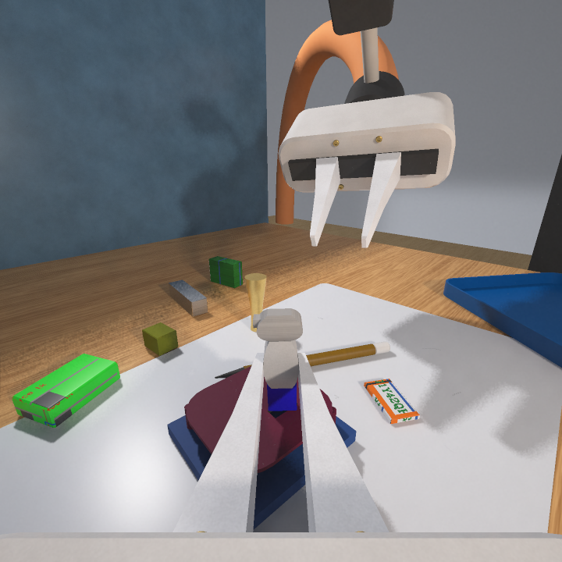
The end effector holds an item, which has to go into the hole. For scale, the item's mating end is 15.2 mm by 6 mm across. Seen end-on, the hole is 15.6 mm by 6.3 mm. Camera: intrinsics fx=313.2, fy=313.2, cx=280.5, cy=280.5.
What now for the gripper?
Roll the item 40 degrees counterclockwise, as seen from its back end. Then slide it straight in.
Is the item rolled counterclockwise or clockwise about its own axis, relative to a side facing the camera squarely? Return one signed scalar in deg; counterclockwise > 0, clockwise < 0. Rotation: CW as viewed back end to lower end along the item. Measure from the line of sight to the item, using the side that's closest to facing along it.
-1
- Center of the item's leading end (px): (282, 406)
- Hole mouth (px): (282, 407)
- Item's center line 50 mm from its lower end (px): (279, 326)
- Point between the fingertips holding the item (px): (280, 359)
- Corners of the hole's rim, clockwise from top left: (267, 411), (289, 397), (297, 403), (275, 417)
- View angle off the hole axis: 47 degrees
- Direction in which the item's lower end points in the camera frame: [0.03, 0.93, 0.38]
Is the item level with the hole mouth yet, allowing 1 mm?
Yes
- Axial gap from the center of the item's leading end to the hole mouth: 0 mm
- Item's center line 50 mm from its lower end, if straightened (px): (282, 325)
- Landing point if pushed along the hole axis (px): (282, 407)
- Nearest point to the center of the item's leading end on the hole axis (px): (282, 406)
